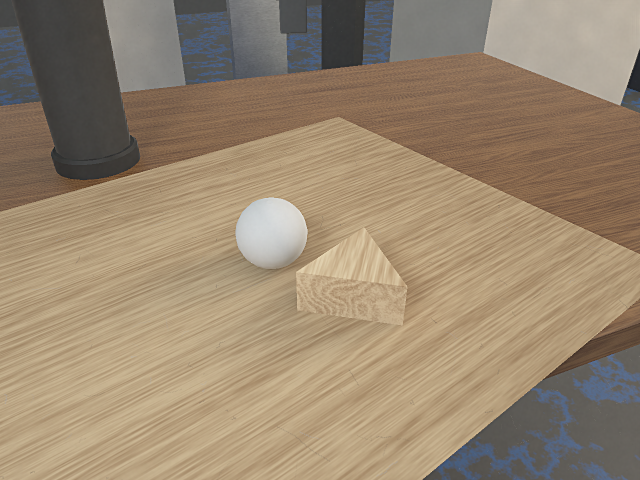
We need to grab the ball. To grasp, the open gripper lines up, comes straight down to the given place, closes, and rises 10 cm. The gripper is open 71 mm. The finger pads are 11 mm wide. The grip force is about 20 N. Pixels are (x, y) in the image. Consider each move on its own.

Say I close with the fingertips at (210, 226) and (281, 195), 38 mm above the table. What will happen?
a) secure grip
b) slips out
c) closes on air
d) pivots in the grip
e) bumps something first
b

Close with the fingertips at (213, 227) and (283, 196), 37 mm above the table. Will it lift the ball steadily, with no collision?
No.

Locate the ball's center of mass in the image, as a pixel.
(271, 233)

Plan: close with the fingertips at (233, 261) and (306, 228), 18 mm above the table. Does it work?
Yes

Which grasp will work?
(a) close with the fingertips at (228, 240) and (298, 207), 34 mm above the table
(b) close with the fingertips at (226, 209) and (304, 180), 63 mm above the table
(a)

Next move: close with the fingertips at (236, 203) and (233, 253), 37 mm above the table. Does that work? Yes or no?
No
